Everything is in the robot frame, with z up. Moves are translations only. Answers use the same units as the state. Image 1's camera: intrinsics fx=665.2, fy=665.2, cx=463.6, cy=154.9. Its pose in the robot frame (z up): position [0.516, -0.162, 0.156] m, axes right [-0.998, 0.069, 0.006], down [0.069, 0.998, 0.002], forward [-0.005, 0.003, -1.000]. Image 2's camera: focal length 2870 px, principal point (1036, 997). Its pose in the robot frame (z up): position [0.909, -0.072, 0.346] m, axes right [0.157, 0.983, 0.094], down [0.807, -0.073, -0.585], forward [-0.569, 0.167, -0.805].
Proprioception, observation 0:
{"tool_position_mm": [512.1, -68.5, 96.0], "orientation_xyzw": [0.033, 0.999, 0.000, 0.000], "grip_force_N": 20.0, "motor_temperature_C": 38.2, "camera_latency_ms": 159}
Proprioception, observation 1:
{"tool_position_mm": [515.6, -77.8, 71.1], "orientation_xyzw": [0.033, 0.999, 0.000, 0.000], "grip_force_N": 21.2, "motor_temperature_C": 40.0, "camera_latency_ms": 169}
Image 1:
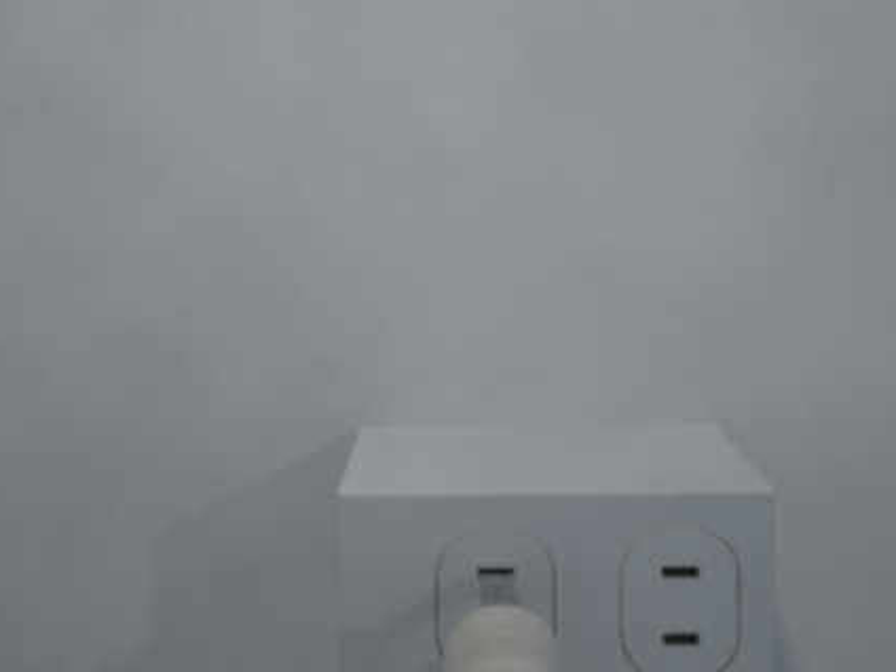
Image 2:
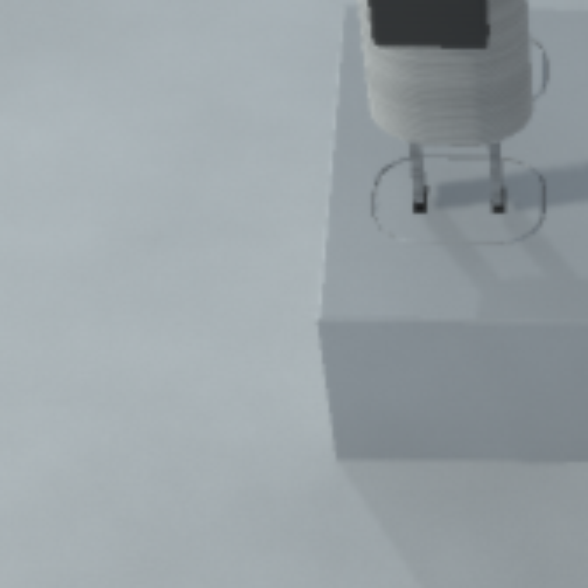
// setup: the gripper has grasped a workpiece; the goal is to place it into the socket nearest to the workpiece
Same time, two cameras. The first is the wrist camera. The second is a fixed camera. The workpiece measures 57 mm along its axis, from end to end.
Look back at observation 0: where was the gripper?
[512.1, -68.5, 96.0]
